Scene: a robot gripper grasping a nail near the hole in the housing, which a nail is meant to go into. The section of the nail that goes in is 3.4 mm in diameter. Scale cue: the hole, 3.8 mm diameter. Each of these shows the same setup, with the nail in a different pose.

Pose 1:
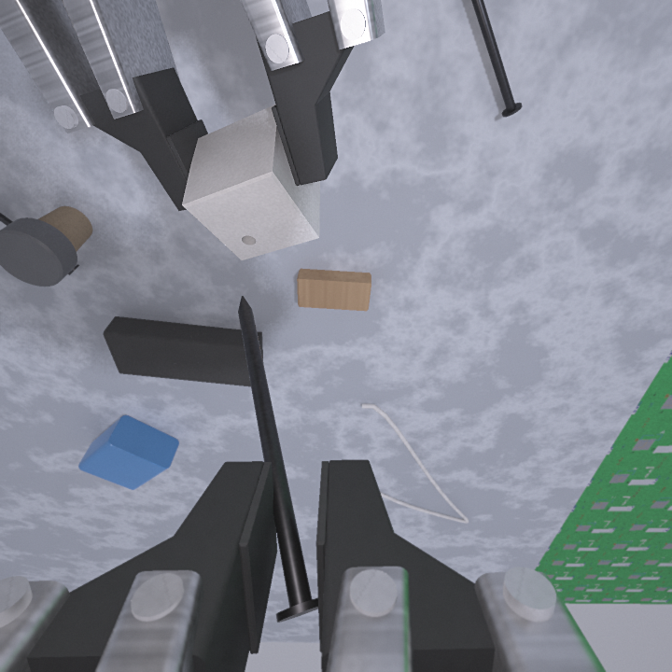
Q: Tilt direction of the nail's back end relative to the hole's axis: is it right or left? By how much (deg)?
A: right, 12°

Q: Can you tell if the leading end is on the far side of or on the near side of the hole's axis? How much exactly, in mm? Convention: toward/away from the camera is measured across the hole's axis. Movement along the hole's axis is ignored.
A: far side, 0.1 mm

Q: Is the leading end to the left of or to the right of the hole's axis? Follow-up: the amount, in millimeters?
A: 0.0 mm

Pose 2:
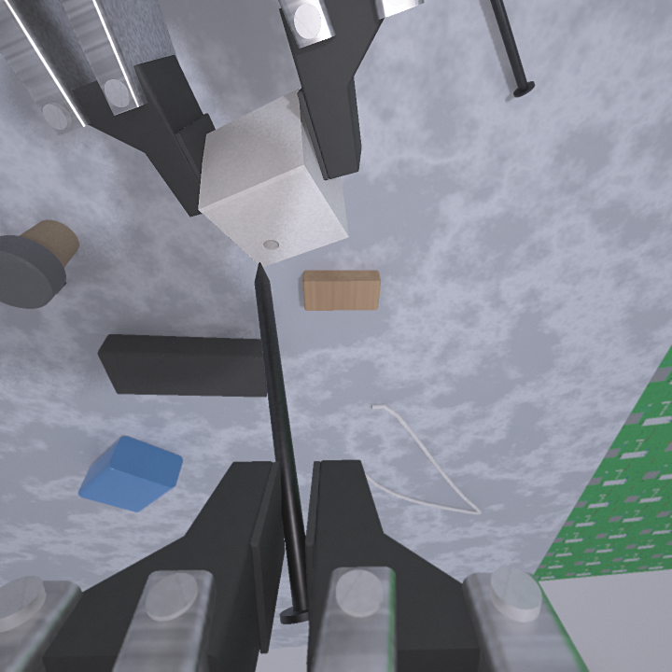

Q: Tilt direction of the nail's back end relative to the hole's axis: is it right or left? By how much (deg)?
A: right, 6°

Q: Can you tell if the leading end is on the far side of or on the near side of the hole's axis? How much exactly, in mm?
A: near side, 2.9 mm

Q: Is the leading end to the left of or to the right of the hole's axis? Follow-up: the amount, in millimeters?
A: left, 2.7 mm

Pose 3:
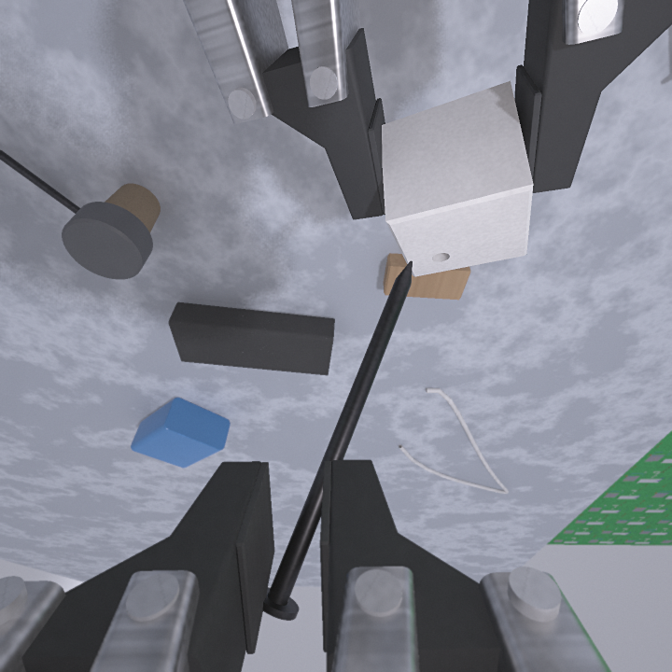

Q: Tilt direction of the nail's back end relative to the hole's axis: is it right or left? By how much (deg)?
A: left, 22°

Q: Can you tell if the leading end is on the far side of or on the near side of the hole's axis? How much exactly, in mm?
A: near side, 4.3 mm

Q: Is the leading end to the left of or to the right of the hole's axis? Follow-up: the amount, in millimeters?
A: left, 6.1 mm

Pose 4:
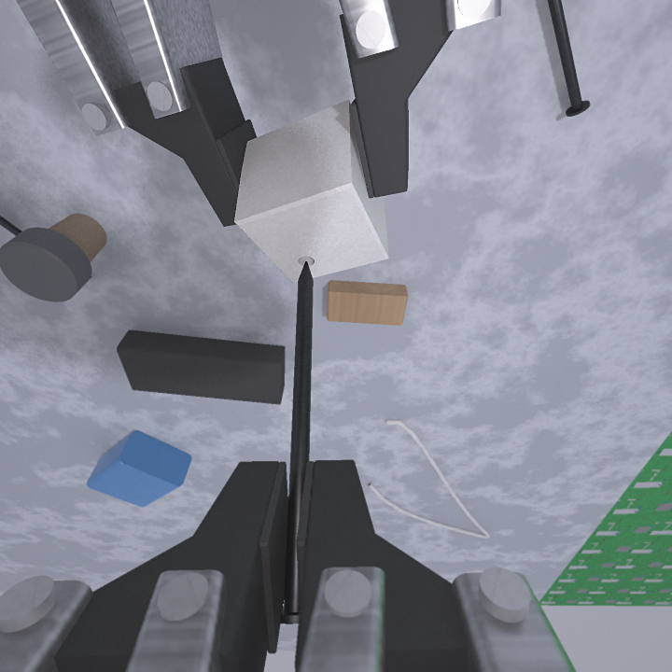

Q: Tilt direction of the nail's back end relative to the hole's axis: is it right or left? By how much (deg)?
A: 0°

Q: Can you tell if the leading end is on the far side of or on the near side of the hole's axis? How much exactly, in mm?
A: 0.0 mm

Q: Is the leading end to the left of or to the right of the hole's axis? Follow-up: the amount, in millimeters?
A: 0.0 mm

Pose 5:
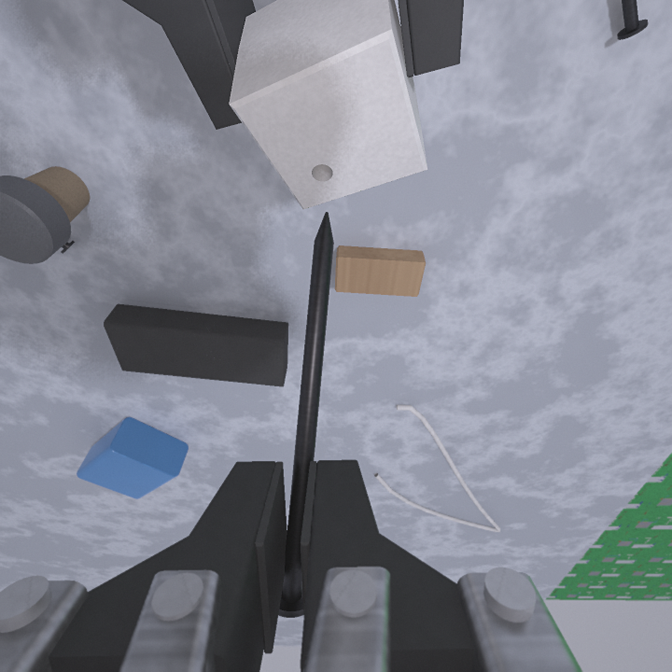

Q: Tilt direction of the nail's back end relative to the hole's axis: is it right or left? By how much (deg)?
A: left, 5°

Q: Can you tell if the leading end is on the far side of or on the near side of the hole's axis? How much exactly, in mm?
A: far side, 1.2 mm

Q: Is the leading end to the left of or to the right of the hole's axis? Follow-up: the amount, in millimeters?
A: right, 0.8 mm

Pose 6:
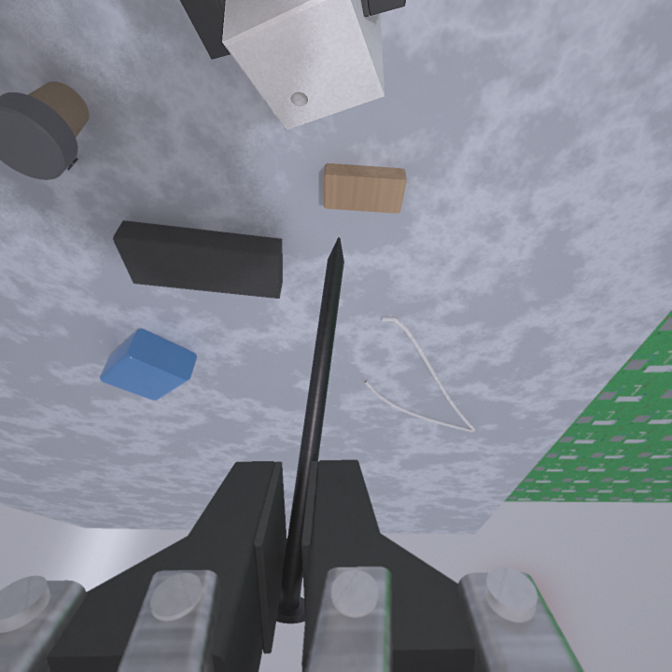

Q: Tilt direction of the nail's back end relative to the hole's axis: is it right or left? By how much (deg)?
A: left, 8°

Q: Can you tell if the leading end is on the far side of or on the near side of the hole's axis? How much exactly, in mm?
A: far side, 0.5 mm

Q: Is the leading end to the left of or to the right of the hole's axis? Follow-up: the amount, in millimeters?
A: right, 8.4 mm

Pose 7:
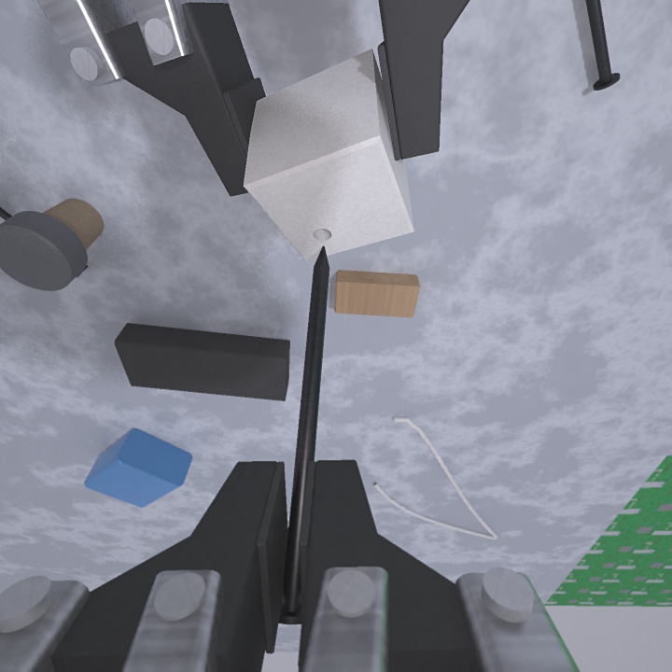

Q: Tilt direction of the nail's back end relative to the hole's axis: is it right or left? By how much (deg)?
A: left, 4°

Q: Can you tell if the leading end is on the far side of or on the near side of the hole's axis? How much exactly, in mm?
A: far side, 3.5 mm

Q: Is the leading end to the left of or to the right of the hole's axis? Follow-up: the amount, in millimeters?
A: right, 0.3 mm
